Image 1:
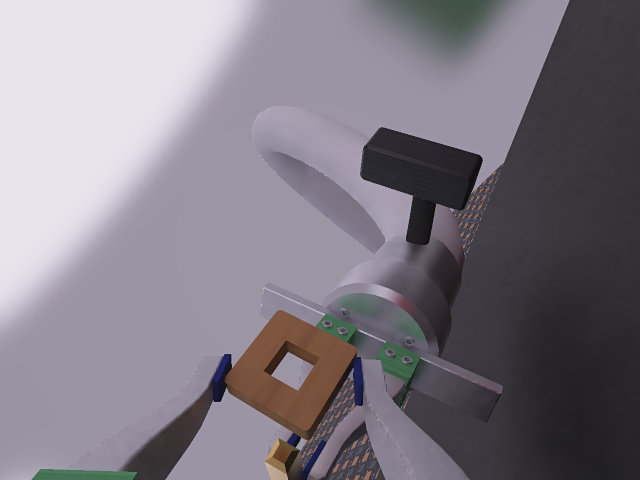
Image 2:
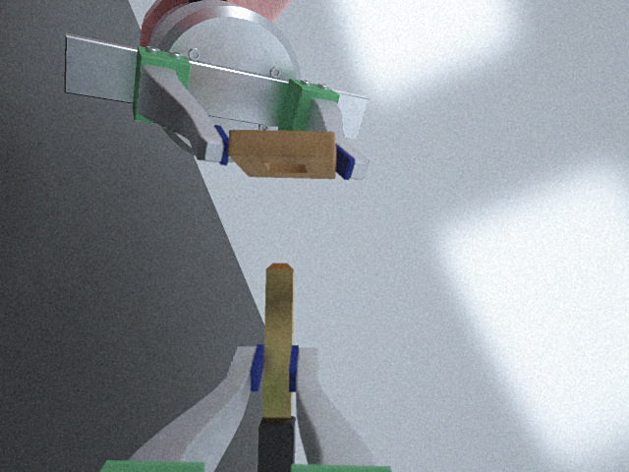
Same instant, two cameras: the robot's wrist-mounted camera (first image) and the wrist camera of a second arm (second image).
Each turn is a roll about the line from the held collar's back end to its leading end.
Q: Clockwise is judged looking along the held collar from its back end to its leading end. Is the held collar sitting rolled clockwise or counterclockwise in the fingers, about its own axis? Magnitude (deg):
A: 29 deg clockwise

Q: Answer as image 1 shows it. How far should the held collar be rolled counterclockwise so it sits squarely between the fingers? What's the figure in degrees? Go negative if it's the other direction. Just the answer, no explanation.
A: 29

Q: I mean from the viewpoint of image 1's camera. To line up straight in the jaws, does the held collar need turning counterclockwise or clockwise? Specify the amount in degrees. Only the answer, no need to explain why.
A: 29 deg counterclockwise
